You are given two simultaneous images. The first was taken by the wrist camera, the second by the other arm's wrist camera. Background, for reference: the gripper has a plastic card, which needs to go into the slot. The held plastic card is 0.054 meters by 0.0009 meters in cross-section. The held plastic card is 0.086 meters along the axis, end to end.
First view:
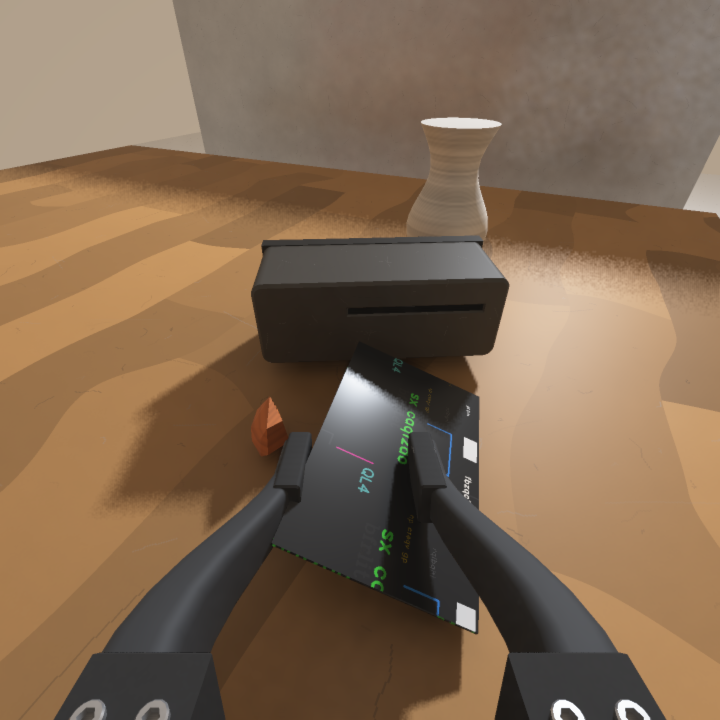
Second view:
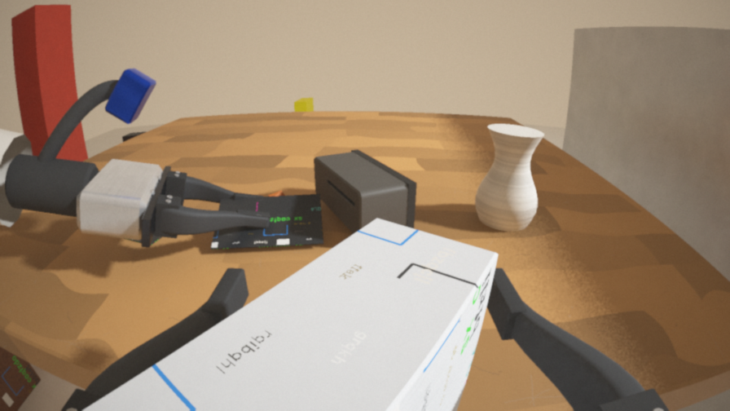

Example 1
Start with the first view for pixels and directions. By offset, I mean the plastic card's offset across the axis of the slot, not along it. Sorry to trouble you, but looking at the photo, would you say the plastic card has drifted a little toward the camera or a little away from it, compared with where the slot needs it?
away
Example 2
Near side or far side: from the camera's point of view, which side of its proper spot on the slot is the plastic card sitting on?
Far side
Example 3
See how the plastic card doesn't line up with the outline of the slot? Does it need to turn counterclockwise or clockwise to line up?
counterclockwise
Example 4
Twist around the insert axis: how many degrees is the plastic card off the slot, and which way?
21°, clockwise
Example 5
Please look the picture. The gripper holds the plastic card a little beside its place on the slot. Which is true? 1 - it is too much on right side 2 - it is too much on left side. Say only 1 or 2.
2
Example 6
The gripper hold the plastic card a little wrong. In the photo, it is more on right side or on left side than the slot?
Left side
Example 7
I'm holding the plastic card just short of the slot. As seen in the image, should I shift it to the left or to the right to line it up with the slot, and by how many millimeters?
To the right, 6.0 mm
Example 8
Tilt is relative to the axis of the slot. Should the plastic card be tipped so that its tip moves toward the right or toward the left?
Its tip should move toward the left.
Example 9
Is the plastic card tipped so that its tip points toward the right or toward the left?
Its tip points toward the right.
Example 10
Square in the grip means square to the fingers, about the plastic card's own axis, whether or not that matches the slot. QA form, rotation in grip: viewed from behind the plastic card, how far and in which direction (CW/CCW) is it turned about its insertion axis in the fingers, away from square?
21° CW
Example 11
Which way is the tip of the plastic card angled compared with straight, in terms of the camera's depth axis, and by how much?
Away from the camera, 6°
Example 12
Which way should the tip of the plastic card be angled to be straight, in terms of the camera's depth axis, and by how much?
Toward the camera, 6°
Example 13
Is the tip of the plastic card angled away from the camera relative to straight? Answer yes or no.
yes
